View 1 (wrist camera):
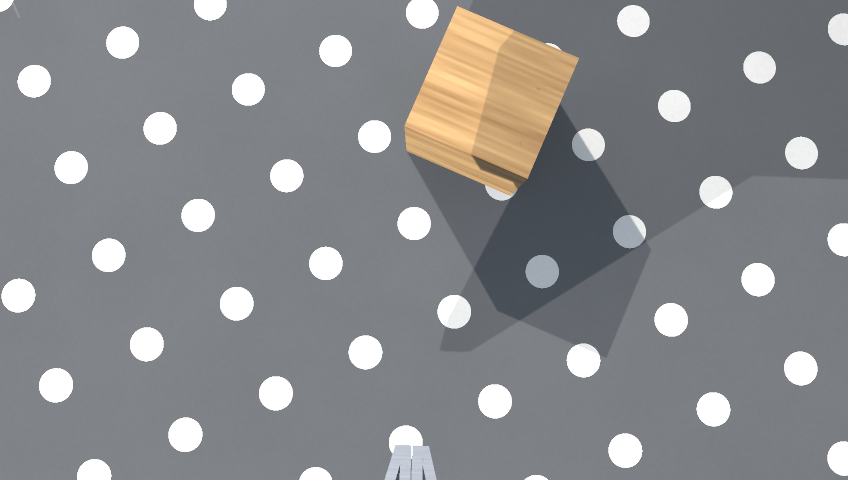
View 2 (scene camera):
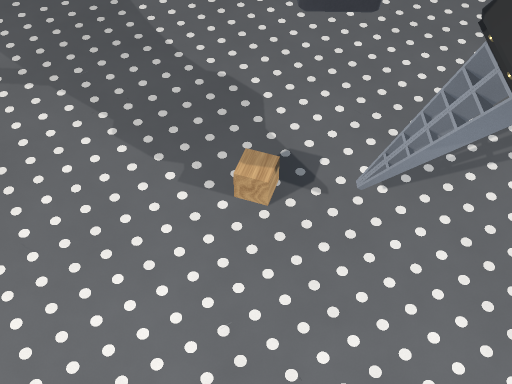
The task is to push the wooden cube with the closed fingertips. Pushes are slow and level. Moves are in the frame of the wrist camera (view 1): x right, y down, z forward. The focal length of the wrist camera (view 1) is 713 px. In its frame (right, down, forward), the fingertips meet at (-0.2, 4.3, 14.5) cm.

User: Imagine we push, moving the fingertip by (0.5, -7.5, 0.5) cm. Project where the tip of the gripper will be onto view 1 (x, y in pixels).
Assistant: (436, 85)

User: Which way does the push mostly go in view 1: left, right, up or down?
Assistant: up

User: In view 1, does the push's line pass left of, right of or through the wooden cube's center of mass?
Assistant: Left of it

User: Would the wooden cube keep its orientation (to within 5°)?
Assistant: No
